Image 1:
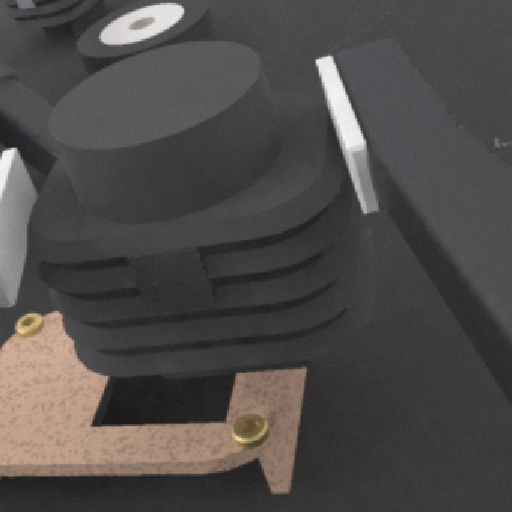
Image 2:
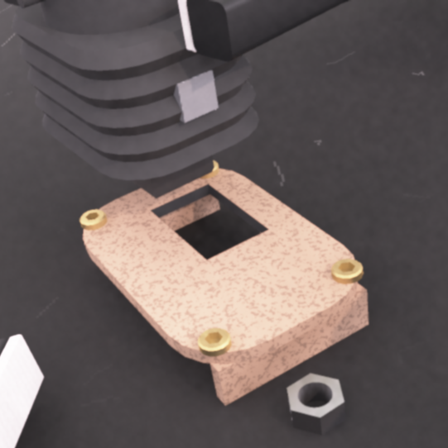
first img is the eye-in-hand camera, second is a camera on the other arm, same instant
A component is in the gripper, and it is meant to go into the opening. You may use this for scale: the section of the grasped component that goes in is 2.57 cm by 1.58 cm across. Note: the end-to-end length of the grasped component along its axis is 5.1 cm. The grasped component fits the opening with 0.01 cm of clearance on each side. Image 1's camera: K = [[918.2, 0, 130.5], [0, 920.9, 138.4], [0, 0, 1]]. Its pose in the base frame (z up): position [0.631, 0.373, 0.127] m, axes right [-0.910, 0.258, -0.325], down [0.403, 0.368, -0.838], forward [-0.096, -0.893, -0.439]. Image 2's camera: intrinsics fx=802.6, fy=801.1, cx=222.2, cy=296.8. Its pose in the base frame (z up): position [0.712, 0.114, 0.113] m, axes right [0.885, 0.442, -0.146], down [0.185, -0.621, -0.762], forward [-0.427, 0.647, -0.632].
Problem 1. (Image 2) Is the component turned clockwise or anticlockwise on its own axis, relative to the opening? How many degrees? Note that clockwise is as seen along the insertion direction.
anticlockwise, 3°
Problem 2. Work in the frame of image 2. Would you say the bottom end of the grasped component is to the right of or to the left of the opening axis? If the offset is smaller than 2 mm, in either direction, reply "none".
left
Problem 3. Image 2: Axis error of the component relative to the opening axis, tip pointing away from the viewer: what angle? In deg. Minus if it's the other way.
-1
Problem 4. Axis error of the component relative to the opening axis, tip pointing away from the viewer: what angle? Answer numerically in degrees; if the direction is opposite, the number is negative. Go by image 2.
-1
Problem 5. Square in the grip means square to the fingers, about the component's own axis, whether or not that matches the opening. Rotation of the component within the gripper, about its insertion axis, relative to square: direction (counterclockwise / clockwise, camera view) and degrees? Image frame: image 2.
clockwise, 11°
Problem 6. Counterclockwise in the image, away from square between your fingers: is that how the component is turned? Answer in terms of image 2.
No
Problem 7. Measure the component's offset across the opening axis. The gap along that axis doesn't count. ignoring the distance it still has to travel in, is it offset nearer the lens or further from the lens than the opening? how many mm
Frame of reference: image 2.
further from the lens, 14 mm
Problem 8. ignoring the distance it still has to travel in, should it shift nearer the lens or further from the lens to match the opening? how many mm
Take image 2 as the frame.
nearer the lens, 14 mm
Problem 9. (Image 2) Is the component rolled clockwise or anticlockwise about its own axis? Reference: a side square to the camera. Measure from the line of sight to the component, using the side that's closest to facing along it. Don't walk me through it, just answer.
anticlockwise
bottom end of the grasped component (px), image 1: (241, 341)
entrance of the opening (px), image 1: (166, 390)
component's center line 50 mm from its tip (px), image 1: (154, 96)
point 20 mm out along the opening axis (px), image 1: (130, 308)
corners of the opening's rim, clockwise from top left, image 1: (114, 363), (241, 355), (226, 422), (89, 427)
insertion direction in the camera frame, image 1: [0.32, 0.84, 0.44]
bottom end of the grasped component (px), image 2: (156, 166)
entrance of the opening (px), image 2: (207, 219)
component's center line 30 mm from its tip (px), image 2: (128, 42)
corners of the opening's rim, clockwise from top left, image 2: (150, 210), (208, 183), (269, 229), (206, 260)
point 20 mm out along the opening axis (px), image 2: (192, 141)
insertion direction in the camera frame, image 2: [0.15, 0.76, 0.63]
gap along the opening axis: 8 mm
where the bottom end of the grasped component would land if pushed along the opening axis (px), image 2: (163, 195)
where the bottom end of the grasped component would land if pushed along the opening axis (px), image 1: (253, 375)
